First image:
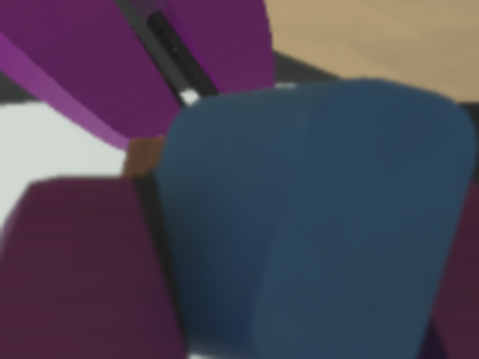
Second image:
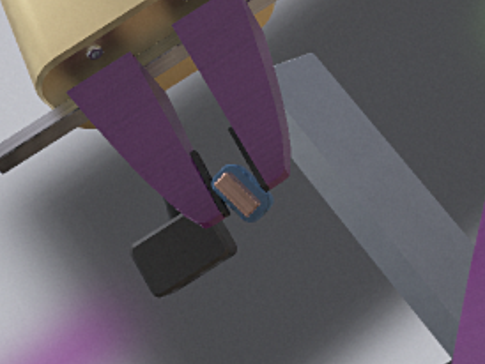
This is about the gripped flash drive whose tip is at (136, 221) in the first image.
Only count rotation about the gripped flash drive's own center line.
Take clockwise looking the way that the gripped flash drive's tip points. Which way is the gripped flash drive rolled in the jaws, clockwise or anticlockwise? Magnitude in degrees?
clockwise, 13 deg
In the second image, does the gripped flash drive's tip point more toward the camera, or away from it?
toward
